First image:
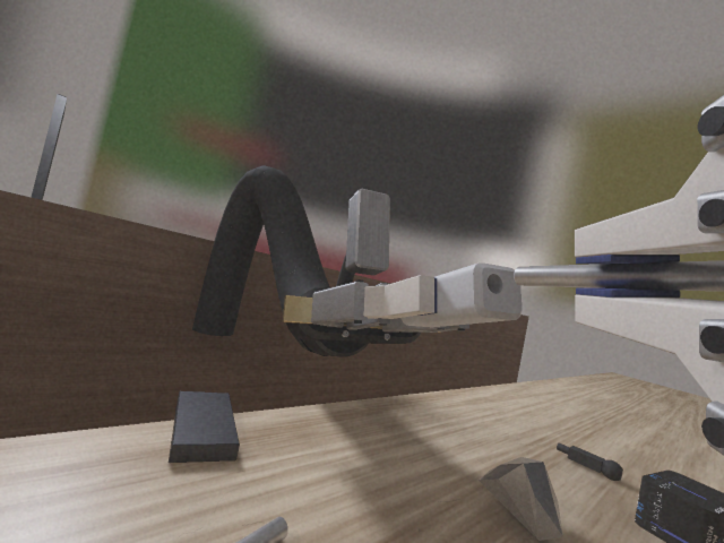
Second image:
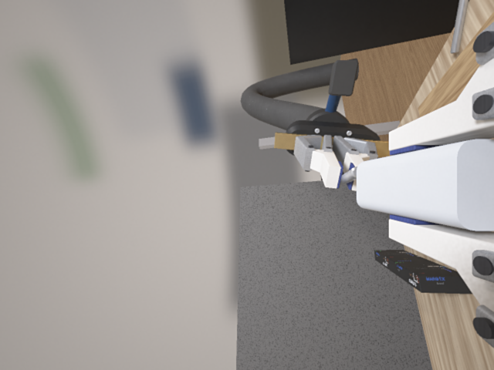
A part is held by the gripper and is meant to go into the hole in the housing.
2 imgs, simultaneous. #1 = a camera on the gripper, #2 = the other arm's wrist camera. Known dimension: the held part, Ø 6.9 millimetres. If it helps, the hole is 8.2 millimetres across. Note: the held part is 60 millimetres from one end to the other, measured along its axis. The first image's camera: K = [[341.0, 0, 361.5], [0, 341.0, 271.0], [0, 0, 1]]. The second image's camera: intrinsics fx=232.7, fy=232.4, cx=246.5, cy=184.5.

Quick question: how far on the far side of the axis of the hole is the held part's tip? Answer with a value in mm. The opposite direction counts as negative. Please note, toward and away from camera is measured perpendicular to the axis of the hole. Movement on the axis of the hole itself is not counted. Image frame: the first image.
-4.0
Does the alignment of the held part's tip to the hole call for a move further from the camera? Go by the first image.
yes
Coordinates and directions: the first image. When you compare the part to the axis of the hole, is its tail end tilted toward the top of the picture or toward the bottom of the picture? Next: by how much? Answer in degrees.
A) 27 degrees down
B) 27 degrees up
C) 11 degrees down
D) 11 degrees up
C
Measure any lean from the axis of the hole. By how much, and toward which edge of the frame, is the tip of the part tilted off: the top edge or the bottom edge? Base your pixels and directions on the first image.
11° toward the top edge
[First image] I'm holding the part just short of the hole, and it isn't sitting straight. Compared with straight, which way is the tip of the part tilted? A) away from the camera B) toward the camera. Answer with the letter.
B
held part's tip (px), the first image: (518, 276)
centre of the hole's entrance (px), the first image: (495, 283)
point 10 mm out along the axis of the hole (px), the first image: (514, 279)
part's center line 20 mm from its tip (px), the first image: (576, 276)
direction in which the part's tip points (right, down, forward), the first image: [-0.48, 0.01, 0.88]
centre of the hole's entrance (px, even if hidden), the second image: (370, 178)
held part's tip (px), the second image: (357, 171)
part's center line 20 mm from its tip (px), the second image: (349, 176)
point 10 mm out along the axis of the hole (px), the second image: (361, 178)
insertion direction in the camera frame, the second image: [0.00, 0.00, -1.00]
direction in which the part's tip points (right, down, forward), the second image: [-0.17, -0.11, -0.98]
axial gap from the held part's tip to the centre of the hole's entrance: 15.5 mm
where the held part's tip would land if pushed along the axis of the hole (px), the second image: (371, 170)
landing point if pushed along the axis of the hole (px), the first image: (487, 283)
